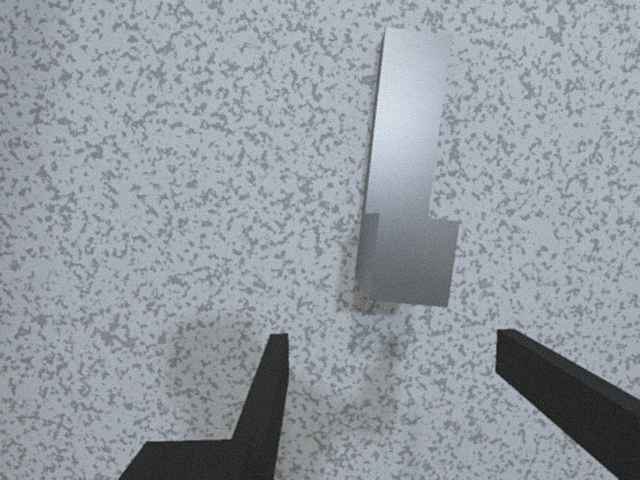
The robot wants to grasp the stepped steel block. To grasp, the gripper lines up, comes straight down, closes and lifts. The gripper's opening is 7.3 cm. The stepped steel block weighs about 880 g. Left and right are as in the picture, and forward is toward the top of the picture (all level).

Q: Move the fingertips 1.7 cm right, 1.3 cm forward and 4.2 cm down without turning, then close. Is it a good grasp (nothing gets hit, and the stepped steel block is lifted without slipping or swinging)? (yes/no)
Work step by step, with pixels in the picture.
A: Open fingertips: [331, 288] and [476, 285]
Their height above the table: 3.6 cm
Way in: clear.
The fingers overlap it by 1.2 cm from their tips.
Width at the pads: 3.7 cm
Once gripped, the pads press on it head-on.
Weight: about 880 g
Center of mass: [400, 204], 4.3 cm horizontally from the middle of where it's gripped
That's more twist than the pads can resist.
Answer: no

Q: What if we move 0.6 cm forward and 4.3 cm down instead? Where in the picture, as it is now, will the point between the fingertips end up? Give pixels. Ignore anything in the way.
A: [369, 298]

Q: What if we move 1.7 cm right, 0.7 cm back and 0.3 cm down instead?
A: [436, 367]

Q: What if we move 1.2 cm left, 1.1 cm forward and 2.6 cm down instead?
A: [350, 300]

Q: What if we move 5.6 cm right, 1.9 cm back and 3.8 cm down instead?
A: [482, 350]

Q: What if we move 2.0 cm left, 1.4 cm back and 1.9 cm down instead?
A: [332, 363]

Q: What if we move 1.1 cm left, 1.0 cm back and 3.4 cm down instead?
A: [349, 337]
